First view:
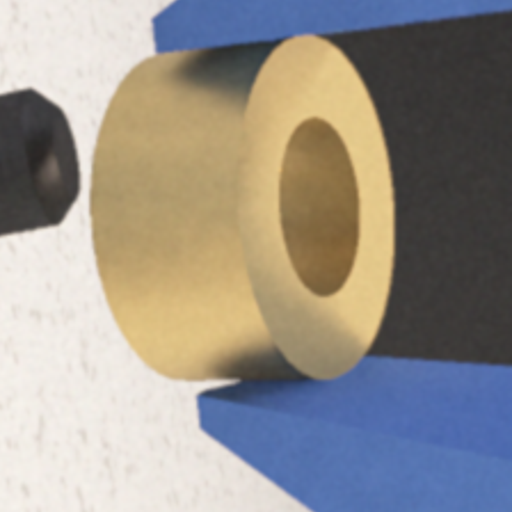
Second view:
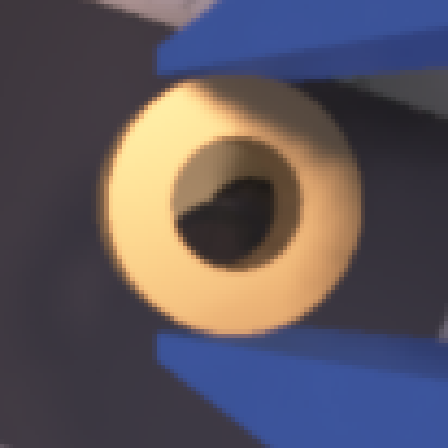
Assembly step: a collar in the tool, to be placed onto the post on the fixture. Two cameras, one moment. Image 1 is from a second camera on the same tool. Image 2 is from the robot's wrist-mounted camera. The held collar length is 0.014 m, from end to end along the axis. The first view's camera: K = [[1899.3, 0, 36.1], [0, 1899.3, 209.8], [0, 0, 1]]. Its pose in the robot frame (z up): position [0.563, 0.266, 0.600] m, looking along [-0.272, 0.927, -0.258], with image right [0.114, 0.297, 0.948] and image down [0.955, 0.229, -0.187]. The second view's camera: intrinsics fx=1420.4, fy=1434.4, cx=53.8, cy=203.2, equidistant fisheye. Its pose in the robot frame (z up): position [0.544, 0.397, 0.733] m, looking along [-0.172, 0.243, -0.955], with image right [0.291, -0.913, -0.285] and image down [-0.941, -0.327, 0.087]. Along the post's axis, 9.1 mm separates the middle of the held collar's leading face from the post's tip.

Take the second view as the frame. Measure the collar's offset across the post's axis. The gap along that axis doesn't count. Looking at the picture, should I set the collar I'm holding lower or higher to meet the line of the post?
lower

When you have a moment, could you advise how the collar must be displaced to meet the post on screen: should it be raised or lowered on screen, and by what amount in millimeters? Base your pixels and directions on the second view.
Lowered, 7.3 mm

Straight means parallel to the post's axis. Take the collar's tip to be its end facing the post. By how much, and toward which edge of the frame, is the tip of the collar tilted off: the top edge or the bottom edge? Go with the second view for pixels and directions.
5.2° toward the bottom edge

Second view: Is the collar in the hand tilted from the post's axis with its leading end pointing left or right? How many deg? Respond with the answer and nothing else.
20.1° left

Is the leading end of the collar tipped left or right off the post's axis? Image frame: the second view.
Left

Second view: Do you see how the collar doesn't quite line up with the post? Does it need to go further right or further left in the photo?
It needs to go further left.

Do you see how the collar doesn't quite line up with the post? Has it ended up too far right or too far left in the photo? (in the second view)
It's ended up too far right.
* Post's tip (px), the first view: (66, 152)
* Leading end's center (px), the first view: (177, 216)
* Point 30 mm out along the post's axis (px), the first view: (407, 82)
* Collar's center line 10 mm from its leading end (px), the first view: (282, 209)
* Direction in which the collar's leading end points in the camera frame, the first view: [-0.82, 0.06, 0.57]
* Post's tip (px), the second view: (207, 255)
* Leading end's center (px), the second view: (215, 203)
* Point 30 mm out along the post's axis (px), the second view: (155, 291)
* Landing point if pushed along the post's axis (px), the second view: (228, 197)
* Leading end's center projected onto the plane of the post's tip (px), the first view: (76, 236)
